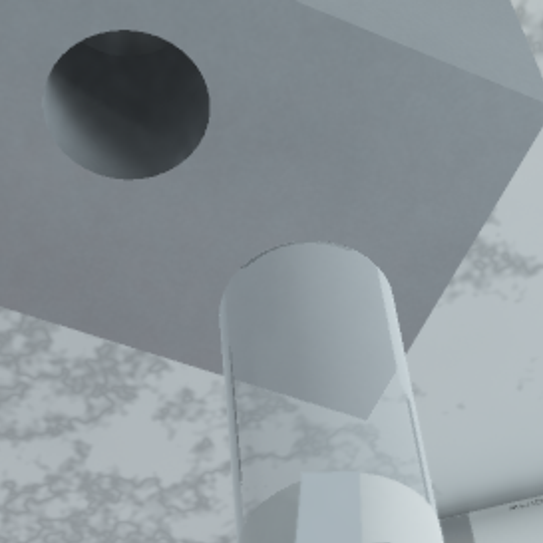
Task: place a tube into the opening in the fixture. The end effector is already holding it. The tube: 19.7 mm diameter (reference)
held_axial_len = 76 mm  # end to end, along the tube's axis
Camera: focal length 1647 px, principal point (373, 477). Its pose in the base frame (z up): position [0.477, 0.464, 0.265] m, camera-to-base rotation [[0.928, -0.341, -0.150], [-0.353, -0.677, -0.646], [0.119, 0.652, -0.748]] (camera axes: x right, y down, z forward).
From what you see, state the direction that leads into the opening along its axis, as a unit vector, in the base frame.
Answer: [0.00, 0.00, -1.00]
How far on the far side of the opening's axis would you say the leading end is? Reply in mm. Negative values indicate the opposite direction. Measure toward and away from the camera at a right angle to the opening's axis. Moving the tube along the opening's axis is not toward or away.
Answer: 8.9
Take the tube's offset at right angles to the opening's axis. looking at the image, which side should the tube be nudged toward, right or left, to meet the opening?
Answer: left
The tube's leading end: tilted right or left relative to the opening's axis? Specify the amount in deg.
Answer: 0°
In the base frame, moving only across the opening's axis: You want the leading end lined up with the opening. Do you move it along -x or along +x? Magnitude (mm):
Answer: 14.7 mm -x
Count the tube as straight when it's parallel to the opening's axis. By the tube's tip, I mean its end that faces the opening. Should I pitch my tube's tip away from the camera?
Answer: Yes.
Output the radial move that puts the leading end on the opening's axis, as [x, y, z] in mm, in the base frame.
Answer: [-14.7, 14.9, 0.0]
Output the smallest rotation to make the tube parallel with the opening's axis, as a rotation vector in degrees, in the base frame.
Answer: [-2, 1, 0]
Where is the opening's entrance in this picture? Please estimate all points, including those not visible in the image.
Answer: (127, 107)
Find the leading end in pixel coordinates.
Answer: (306, 307)
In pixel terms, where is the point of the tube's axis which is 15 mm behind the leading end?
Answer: (318, 393)
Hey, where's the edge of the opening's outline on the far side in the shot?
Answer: (135, 179)
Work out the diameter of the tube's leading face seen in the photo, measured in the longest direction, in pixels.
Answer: 157
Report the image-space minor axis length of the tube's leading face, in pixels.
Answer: 124
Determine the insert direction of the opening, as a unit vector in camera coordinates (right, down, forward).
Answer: [-0.12, -0.65, 0.75]
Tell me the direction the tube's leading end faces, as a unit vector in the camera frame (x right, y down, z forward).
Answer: [-0.11, -0.69, 0.72]
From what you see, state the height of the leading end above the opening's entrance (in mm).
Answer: 32.8
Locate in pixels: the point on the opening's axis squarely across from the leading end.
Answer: (129, 253)
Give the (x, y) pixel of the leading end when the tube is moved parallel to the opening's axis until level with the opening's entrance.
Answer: (283, 159)
